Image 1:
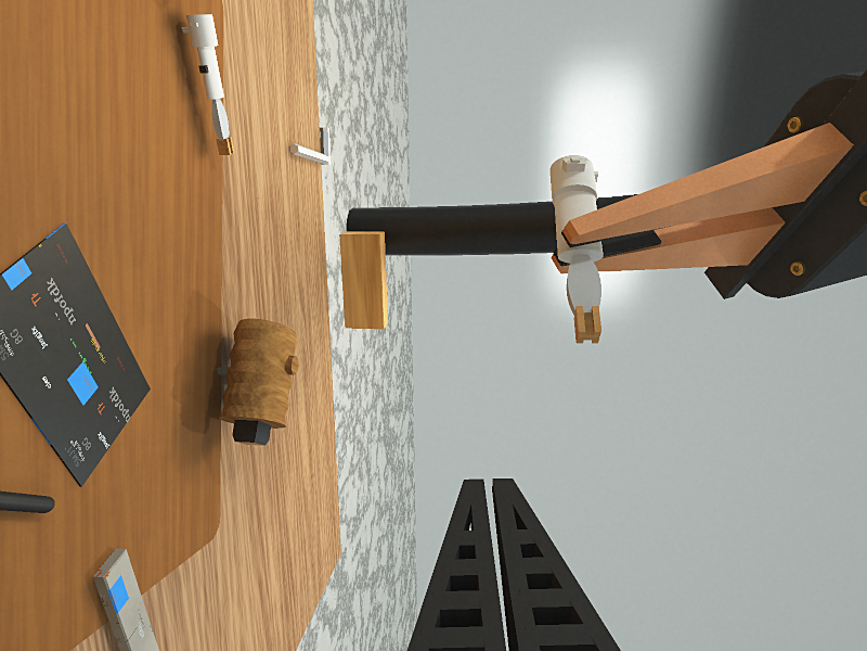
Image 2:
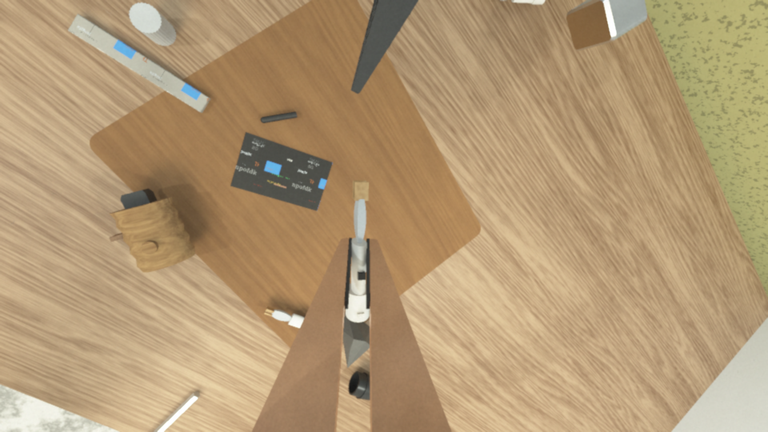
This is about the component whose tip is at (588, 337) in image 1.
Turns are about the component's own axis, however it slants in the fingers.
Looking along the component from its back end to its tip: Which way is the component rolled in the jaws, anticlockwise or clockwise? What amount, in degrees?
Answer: 12° clockwise
